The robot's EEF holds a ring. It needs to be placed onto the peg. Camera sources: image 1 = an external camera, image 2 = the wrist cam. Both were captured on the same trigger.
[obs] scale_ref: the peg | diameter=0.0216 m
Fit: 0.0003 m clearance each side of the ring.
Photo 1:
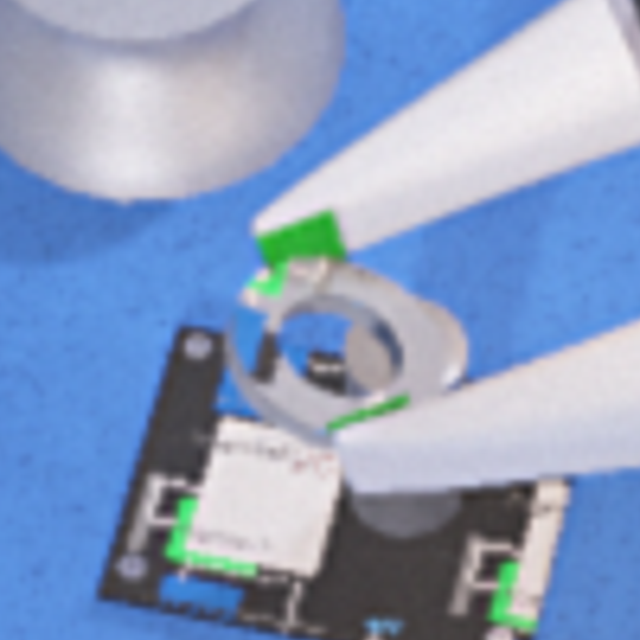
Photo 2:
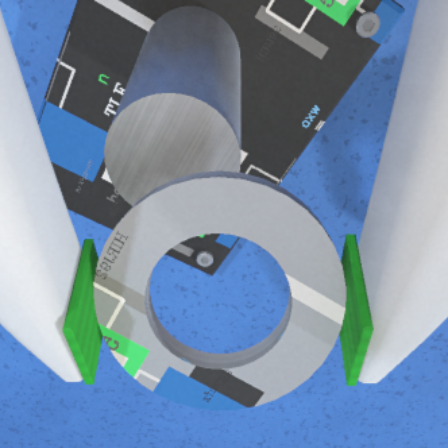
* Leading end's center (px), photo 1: (332, 364)
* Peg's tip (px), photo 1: (405, 348)
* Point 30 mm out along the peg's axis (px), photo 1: (405, 250)
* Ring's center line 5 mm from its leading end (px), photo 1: (340, 346)
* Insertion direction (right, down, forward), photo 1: [-0.01, 0.43, 0.90]
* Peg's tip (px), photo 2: (172, 162)
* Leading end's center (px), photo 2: (218, 292)
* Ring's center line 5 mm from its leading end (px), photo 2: (217, 304)
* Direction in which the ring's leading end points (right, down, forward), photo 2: [0.08, -0.42, 0.90]
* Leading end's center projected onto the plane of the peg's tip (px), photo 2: (221, 243)
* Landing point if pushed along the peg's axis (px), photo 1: (333, 406)
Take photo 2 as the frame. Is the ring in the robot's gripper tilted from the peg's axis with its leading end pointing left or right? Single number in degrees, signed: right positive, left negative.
3
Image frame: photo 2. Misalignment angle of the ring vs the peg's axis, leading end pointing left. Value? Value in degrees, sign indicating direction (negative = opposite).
-3
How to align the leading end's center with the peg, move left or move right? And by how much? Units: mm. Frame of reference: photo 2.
10 mm left
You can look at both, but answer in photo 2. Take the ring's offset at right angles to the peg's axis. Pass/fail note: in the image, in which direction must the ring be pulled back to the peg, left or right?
Left
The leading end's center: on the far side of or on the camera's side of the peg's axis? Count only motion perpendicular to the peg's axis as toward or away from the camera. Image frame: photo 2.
Far side
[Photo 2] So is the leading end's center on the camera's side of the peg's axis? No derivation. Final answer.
No
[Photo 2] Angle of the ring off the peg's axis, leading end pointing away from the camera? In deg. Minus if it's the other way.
18
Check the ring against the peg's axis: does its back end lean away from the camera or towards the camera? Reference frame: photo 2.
Towards
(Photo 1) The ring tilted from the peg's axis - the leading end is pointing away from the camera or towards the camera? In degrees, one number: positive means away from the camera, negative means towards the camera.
-6
